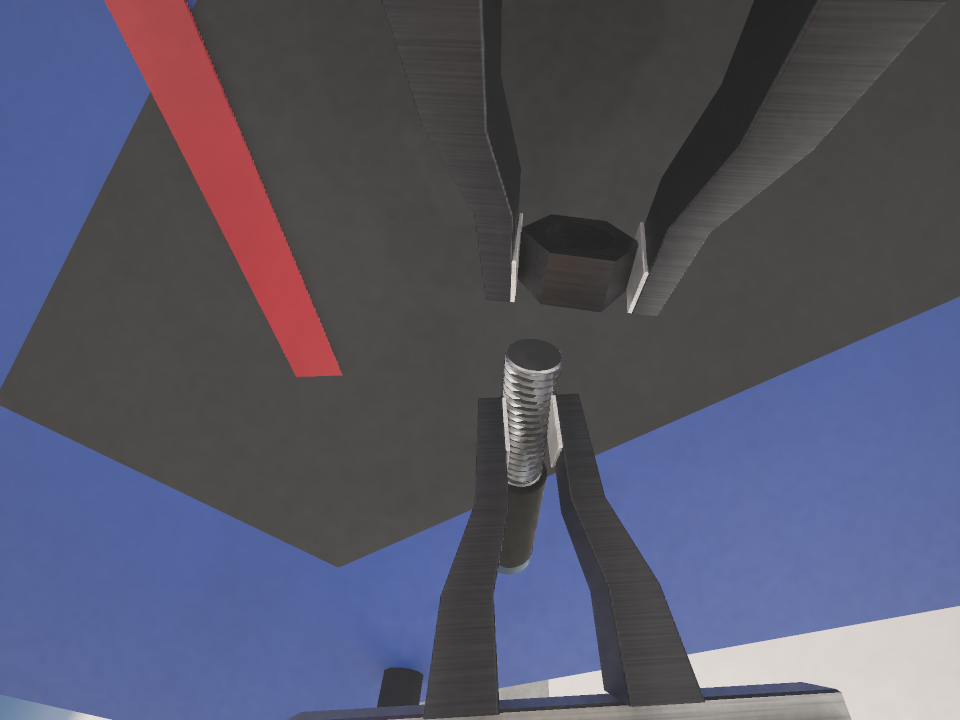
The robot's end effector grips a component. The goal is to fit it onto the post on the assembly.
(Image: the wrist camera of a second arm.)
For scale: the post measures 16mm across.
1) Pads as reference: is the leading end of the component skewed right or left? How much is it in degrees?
Left, 3 degrees
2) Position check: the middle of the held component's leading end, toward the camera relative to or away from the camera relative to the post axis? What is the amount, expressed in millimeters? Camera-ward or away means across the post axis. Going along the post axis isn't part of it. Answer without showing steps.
Away, 12.2 mm
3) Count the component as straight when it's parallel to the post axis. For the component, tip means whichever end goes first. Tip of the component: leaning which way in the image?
Left
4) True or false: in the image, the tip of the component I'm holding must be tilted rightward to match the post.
True
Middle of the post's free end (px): (534, 354)
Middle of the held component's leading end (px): (569, 284)
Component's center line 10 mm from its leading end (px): (577, 249)
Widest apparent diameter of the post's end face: 54 px
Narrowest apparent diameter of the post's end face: 31 px
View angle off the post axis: 54 degrees
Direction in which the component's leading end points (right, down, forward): [-0.08, 0.79, 0.61]
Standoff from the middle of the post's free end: 15.6 mm
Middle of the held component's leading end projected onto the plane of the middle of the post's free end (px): (561, 333)
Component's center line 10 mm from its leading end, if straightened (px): (576, 248)
